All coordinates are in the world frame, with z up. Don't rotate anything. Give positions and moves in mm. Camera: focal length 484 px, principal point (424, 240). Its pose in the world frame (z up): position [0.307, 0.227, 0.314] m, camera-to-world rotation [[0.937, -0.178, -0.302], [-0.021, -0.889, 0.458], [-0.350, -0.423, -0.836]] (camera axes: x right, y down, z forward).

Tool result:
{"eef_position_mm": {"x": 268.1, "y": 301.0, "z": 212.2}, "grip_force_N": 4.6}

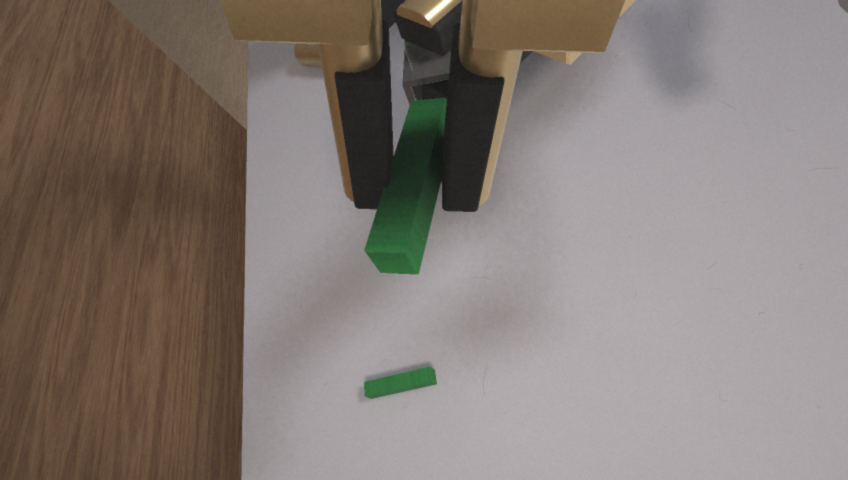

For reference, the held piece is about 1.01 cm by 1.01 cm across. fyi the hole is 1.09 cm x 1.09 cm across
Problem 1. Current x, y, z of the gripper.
{"x": 268.1, "y": 301.0, "z": 212.2}

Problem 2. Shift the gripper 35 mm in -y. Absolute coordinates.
{"x": 268.1, "y": 266.0, "z": 212.2}

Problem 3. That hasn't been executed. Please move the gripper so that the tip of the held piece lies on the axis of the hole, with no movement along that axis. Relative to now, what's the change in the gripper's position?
{"x": -0.3, "y": -0.2, "z": -1.8}
